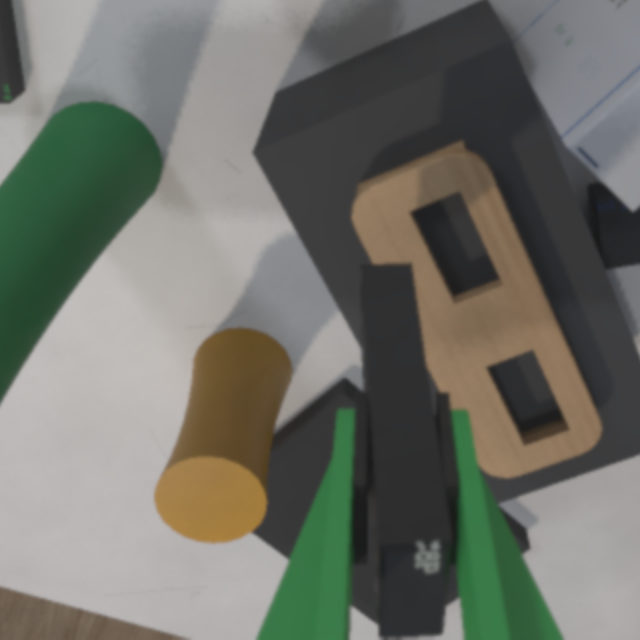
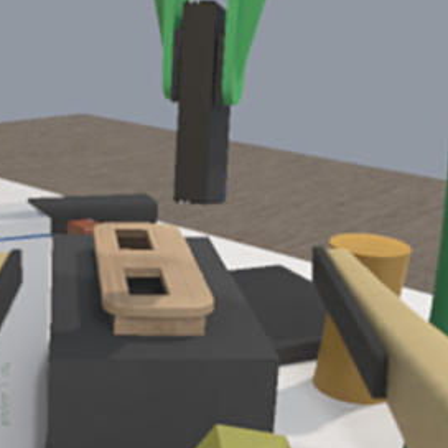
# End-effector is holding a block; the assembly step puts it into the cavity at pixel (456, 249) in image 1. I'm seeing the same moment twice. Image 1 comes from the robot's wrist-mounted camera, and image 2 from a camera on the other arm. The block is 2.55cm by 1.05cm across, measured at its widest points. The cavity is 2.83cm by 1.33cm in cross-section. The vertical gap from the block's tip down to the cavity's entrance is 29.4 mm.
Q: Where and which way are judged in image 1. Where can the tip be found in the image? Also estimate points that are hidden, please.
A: [385, 306]
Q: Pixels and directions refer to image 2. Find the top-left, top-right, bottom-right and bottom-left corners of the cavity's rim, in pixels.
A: [122, 267], [160, 267], [170, 296], [129, 295]
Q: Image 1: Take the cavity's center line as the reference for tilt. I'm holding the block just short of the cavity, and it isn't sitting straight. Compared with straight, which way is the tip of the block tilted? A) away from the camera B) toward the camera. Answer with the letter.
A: B
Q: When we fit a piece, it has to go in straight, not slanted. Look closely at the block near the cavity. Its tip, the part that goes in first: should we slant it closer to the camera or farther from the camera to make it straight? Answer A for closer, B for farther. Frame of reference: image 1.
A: B
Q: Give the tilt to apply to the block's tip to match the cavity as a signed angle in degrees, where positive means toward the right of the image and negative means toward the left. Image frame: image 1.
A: +2.5°
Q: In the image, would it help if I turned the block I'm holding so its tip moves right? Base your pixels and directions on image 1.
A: Yes
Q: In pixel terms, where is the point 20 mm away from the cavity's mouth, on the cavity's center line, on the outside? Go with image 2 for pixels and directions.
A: [148, 223]
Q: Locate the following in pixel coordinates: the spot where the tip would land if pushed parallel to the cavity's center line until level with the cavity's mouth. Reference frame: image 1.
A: [384, 241]
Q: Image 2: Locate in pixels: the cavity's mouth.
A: [145, 281]
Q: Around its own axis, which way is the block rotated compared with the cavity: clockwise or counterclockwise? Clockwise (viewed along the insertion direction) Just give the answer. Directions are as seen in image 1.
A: clockwise
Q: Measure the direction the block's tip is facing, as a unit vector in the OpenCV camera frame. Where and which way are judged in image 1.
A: [-0.06, -0.56, 0.83]
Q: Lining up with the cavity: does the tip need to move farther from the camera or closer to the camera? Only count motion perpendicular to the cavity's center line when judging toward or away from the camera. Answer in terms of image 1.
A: farther
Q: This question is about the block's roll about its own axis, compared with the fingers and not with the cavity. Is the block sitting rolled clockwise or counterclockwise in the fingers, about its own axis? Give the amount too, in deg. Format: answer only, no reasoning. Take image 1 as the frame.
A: clockwise, 0.4°
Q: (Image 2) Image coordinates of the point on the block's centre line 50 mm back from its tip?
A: [208, 45]
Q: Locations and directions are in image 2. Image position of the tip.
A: [200, 203]
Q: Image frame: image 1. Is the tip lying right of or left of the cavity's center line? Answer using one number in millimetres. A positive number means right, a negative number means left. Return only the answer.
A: -17.3
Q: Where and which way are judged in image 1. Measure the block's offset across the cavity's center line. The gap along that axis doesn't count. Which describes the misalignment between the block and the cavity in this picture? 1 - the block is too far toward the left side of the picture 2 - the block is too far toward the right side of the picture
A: 1
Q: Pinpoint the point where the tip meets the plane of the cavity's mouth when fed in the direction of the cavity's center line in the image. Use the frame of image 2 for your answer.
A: [194, 291]
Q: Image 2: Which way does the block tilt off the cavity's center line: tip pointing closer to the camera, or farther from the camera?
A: closer
